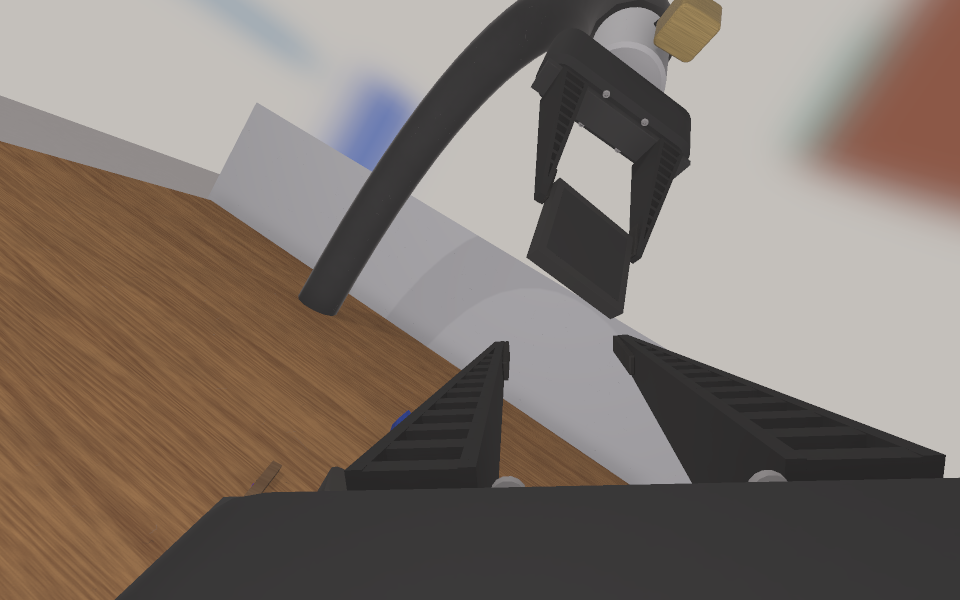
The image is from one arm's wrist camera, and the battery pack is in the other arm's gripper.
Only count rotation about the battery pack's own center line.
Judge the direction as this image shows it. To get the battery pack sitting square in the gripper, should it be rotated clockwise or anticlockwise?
Anticlockwise

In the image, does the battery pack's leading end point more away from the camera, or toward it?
Toward
